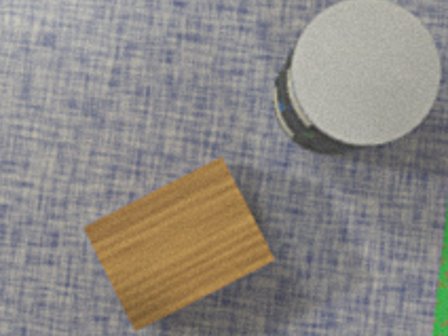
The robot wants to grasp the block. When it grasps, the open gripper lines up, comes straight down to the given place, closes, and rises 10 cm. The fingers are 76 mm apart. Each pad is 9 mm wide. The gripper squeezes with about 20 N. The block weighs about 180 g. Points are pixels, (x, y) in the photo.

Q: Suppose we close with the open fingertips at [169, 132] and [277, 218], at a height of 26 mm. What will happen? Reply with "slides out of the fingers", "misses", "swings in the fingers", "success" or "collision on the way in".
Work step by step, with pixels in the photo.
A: Way in: clear.
The fingers overlap it by 41 mm from their tips.
They meet a corner or a slope.
That's too steep for friction to hold.
Answer: slides out of the fingers
